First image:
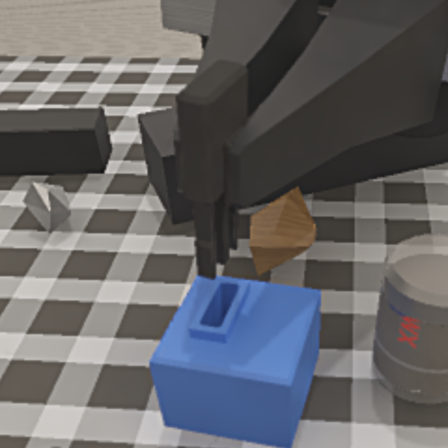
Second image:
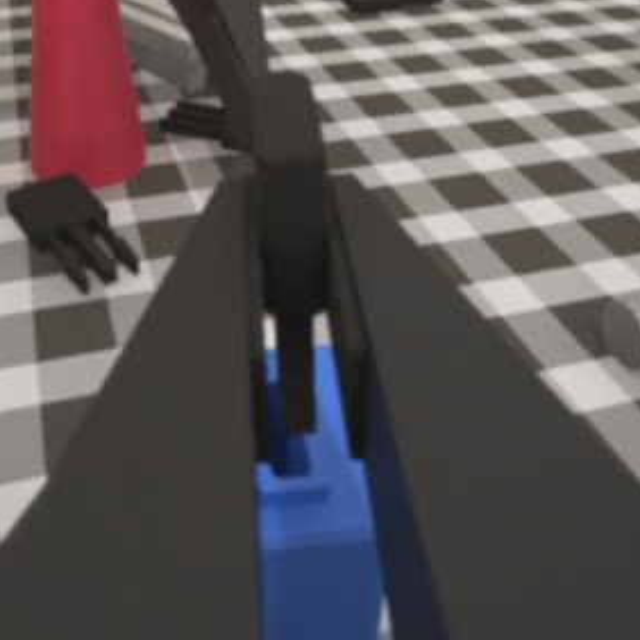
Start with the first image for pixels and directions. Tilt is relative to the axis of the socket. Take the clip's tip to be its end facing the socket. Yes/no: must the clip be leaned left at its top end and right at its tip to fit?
yes
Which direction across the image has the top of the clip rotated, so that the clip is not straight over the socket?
Right
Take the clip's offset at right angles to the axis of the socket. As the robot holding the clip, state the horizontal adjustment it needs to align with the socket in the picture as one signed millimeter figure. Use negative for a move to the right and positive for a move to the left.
+0.7 mm
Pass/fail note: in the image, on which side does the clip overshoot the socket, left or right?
Right
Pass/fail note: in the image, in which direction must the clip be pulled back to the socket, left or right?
Left
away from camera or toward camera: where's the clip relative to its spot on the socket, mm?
away from camera, 3.7 mm
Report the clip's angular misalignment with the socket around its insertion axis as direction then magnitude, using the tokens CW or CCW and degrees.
CW 6
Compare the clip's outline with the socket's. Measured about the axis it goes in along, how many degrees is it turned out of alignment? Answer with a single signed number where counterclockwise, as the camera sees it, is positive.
-6 degrees
